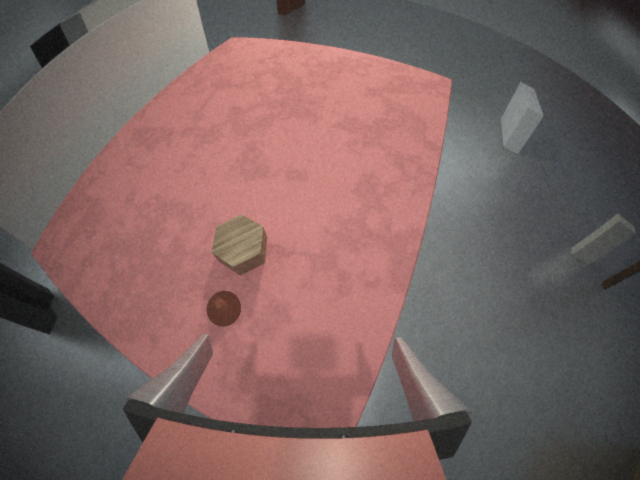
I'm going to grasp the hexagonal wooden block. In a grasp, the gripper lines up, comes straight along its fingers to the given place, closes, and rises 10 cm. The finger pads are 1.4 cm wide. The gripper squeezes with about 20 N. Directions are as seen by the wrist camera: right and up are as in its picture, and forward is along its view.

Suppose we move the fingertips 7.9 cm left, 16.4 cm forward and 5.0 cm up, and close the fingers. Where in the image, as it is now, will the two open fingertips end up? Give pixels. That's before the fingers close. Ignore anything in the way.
(200, 244) and (281, 244)

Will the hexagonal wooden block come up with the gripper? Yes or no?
Yes

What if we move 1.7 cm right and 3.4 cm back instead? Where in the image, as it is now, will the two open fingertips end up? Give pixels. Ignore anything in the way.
(220, 376) and (450, 371)

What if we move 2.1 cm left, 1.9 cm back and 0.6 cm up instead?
(159, 342) and (358, 354)

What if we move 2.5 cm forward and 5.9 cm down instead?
(234, 409) and (376, 412)

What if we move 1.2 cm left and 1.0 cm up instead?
(189, 325) and (370, 331)

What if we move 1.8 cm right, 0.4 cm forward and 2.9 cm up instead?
(243, 291) and (426, 290)

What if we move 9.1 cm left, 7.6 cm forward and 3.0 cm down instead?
(154, 334) and (253, 345)

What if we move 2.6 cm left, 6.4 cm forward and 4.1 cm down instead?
(215, 361) and (335, 366)

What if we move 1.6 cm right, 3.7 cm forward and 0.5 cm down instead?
(255, 333) and (401, 333)
